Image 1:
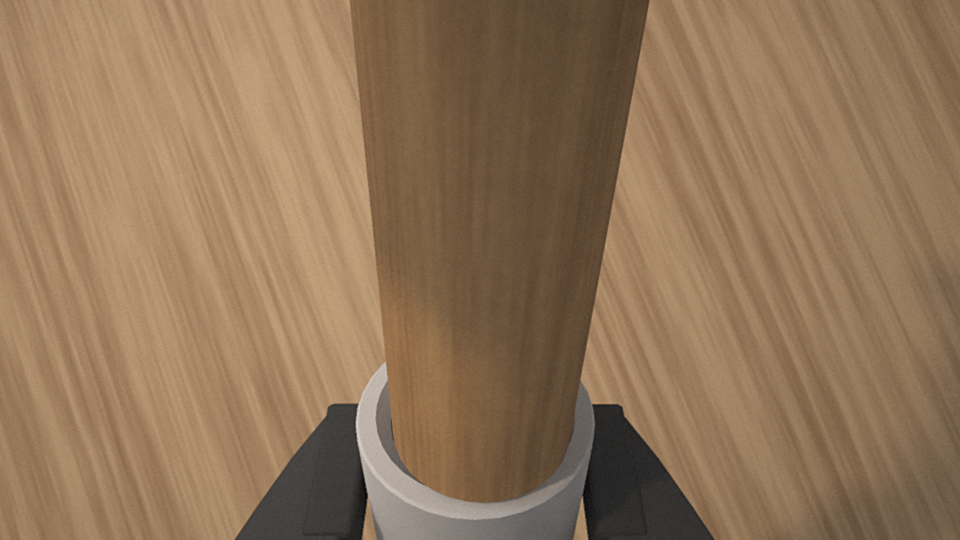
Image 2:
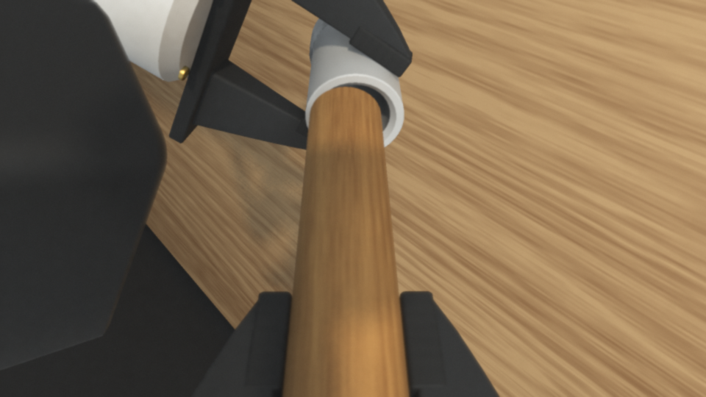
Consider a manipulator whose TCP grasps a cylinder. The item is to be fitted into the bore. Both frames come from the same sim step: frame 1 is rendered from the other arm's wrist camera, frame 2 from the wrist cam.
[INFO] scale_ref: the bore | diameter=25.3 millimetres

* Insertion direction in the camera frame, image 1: [-0.01, 0.82, 0.58]
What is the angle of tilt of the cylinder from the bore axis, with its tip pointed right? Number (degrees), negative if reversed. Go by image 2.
0
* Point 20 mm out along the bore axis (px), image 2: (355, 156)
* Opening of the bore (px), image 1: (475, 405)
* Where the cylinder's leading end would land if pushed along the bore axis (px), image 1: (481, 424)
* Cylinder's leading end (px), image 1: (481, 422)
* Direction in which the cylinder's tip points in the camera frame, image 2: [-0.01, -0.75, 0.66]
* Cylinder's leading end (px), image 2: (345, 117)
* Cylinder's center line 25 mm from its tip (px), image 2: (345, 167)
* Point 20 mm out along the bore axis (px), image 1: (475, 299)
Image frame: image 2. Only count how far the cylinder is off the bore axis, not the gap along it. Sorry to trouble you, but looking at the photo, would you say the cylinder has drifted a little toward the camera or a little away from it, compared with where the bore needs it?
toward
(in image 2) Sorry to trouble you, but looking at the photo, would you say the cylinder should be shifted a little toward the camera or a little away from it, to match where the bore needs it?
away
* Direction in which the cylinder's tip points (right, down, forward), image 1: [-0.02, 0.83, 0.56]
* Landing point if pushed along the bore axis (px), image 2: (345, 117)
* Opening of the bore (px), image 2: (354, 119)
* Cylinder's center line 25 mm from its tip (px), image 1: (487, 278)
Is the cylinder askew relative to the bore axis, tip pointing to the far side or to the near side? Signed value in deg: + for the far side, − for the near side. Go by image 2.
-1
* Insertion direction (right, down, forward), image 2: [-0.01, -0.73, 0.68]
